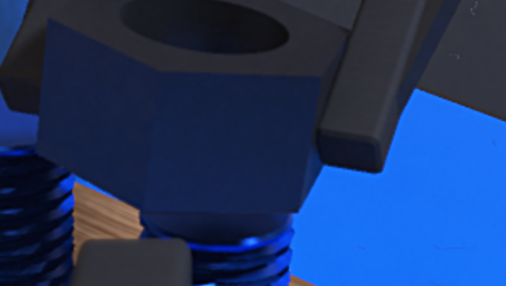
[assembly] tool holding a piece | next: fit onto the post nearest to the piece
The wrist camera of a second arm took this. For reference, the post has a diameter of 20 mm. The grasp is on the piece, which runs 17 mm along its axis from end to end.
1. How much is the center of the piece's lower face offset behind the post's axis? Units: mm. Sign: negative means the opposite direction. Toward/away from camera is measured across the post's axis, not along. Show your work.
Leading end at (186, 156), post at (217, 210)
Gap along the axis ≈ 8.2 mm
Pushed straight on, it lands at (184, 218)
Its miss has a component of 9.6 px toward the viewer
Scale that way ≈ 3.25 px/mm
Offset = 9.6 / 3.25 = 3.0 mm
Answer: -3.0
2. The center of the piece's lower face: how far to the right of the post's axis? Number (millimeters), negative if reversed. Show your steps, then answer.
Leading end at (186, 156), post at (217, 210)
Gap along the axis ≈ 8.2 mm
Pushed straight on, it lands at (184, 218)
Its miss has a component of 32.6 px to the left
Scale that way ≈ 8.03 px/mm
Offset = 32.6 / 8.03 = 4.1 mm
Answer: -4.1
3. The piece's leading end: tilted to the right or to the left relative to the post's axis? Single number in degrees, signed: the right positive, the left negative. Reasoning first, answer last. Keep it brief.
Leading end at (186, 156)
10 mm back along its center line: (196, 79)
If it were straight, that would be at (189, 78)
The difference has a component of 7.7 px to the right
At about 8.43 px/mm, that's 7.7 / 8.43 = 0.9 mm
Its rear end leans asin(0.9 / 10) = 5° that way, so its leading end points to the left
Answer: -5
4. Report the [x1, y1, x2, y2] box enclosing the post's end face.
[145, 182, 289, 240]
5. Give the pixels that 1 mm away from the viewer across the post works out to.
3.2
